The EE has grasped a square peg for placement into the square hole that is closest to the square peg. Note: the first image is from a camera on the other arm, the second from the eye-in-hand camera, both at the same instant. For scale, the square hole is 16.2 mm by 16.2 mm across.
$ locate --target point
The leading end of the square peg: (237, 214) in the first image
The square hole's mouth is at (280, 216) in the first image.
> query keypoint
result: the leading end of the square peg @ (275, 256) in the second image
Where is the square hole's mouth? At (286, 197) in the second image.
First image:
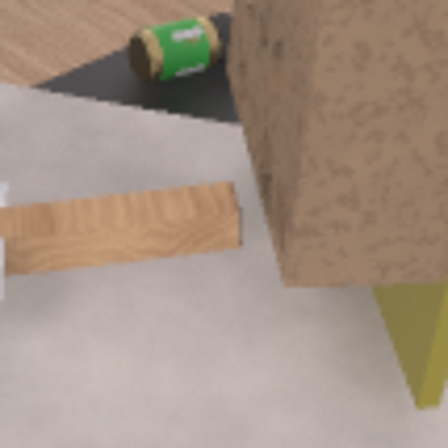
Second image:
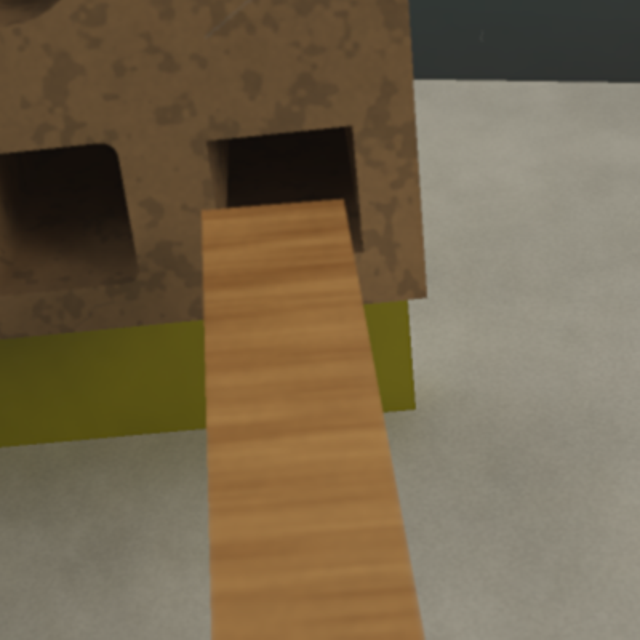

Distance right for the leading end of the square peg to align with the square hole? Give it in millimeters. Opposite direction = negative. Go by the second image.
1.4
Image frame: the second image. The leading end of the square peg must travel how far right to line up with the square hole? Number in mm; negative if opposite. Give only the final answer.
1.4
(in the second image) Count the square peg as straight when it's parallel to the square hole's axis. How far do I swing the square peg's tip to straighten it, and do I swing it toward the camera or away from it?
7°, away from the camera
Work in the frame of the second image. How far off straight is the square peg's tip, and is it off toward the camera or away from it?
7°, toward the camera
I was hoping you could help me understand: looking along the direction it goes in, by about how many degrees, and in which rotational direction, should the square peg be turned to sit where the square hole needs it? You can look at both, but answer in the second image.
3° counterclockwise
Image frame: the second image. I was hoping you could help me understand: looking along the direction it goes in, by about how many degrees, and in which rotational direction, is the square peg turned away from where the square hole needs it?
3° clockwise
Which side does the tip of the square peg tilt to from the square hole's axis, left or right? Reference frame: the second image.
Left
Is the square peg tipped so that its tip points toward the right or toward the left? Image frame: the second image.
Its tip points toward the left.
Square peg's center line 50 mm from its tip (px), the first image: (68, 234)
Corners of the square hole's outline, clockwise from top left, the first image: (279, 178), (288, 210), (282, 255), (273, 222)
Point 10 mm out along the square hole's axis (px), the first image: (247, 217)
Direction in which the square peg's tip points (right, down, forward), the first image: [0.97, -0.10, 0.24]
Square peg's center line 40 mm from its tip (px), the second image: (307, 571)
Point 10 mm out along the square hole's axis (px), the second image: (288, 242)
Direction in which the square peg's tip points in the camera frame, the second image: [-0.04, -0.54, 0.84]
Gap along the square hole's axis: 12.8 mm
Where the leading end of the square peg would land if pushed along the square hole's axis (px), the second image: (273, 198)
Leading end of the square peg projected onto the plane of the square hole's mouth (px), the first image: (280, 213)
